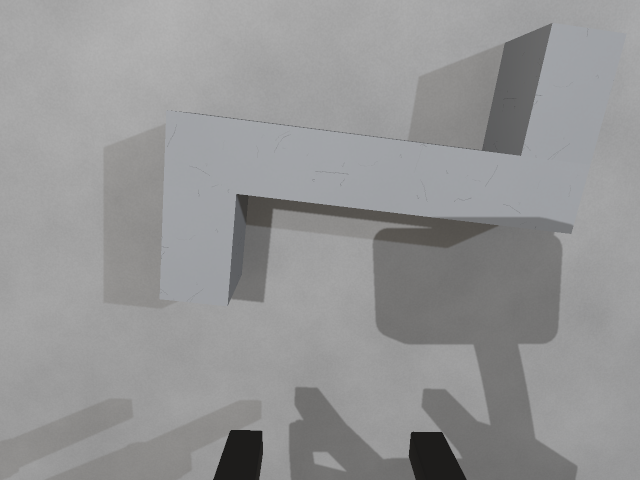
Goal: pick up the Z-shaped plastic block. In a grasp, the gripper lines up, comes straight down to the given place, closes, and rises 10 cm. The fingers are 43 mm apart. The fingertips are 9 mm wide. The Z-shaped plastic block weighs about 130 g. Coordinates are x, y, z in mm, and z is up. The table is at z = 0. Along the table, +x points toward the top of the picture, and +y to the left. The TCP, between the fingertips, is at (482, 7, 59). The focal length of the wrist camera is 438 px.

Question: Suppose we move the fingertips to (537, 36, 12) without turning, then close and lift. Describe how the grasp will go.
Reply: A finger hits the Z-shaped plastic block on the way in.

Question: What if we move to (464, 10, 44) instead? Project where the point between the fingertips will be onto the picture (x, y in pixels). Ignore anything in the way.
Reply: (322, 457)

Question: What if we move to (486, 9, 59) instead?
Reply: (330, 433)
